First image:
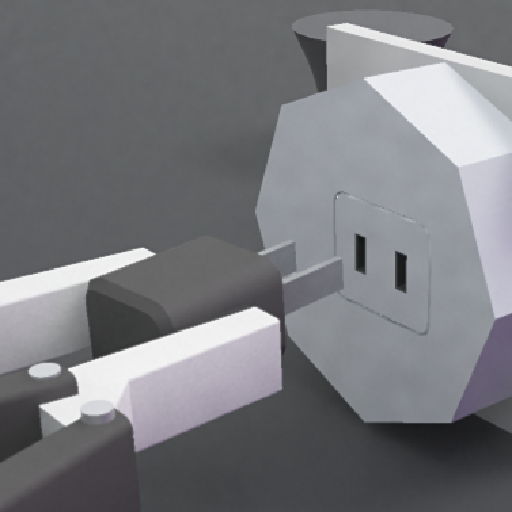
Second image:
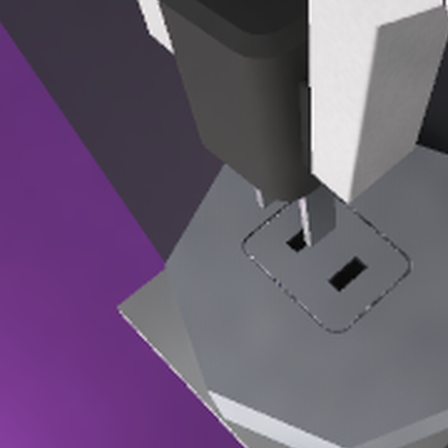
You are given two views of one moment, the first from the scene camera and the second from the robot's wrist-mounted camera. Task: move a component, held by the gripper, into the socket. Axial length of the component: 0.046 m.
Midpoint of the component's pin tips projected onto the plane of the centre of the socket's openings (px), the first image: (387, 241)
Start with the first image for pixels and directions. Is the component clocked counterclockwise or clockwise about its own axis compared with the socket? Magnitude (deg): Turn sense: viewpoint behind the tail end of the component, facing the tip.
0°
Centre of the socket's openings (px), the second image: (326, 254)
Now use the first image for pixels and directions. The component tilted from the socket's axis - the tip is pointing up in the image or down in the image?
Up
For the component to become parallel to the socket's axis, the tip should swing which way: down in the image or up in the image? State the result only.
Down
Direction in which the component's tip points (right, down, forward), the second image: [0.06, 0.47, 0.88]
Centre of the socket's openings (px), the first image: (380, 262)
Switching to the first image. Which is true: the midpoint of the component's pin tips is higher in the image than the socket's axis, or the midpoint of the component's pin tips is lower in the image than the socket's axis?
Higher
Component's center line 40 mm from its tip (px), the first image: (152, 334)
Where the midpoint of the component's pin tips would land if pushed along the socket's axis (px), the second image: (300, 263)
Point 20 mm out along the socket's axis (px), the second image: (326, 200)
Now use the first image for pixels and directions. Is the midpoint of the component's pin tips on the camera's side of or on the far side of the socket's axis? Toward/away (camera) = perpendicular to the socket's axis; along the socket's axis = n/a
Camera's side
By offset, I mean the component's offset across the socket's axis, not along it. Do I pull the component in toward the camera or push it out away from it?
Push it out away from the camera, 4.5 mm.
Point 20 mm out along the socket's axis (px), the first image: (302, 287)
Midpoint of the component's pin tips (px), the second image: (297, 216)
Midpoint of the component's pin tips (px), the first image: (317, 263)
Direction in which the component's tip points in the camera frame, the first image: [0.64, -0.34, 0.69]
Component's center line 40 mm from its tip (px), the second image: (266, 16)
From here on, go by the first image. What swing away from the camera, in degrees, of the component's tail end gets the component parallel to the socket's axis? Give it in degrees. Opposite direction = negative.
5
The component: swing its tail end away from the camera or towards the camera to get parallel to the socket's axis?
Away
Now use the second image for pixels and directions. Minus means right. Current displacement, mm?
5.5 mm
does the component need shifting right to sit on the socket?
yes
